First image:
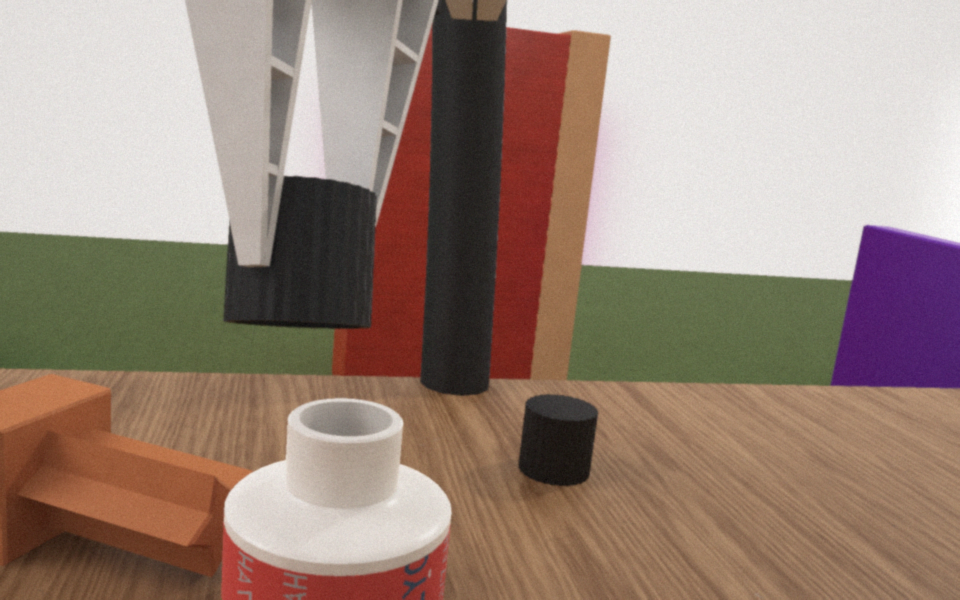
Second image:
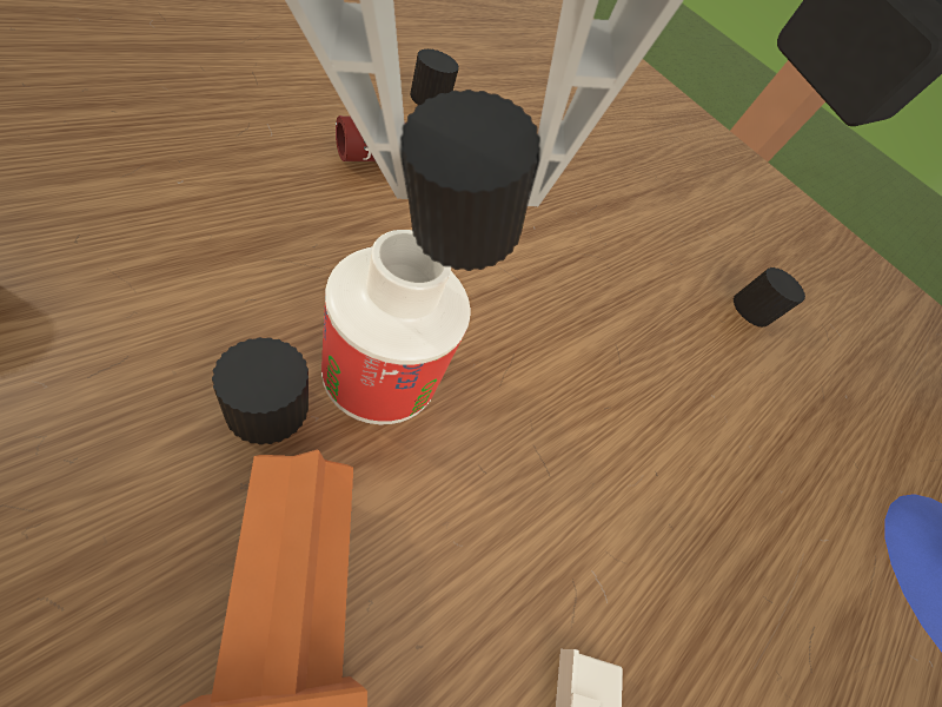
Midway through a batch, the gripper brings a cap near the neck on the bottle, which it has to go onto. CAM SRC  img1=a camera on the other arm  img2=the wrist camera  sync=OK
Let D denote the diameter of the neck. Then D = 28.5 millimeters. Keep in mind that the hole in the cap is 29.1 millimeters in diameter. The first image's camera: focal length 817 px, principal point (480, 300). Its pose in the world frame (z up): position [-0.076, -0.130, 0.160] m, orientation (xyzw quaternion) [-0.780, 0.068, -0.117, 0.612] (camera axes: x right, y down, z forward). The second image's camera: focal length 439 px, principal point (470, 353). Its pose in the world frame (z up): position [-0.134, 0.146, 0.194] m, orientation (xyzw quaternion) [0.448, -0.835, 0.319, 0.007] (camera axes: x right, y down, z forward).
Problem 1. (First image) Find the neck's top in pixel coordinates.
(346, 417)
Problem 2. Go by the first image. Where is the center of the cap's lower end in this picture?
(298, 324)
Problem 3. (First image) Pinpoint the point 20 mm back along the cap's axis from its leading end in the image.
(302, 240)
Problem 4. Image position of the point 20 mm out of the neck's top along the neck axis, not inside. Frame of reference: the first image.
(351, 341)
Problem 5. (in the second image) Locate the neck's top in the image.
(412, 257)
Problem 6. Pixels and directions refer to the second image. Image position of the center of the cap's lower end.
(467, 224)
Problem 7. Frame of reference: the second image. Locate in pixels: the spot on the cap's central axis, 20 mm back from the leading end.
(469, 174)
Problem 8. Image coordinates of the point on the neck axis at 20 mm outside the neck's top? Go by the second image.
(424, 213)
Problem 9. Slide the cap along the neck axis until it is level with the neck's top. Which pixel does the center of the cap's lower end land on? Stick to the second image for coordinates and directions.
(446, 279)
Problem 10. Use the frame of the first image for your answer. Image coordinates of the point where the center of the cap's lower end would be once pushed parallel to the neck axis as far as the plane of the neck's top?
(293, 426)
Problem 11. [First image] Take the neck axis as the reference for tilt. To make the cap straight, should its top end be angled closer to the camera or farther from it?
It should be angled closer to the camera.
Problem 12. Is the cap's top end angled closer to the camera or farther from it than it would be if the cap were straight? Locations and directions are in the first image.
It's angled farther from the camera.
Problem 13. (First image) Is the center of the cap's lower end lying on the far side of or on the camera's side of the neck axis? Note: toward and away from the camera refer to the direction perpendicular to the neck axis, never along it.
camera's side
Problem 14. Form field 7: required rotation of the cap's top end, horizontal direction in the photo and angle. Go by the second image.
Right, 13°
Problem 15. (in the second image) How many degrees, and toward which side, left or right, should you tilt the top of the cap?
13 degrees, right
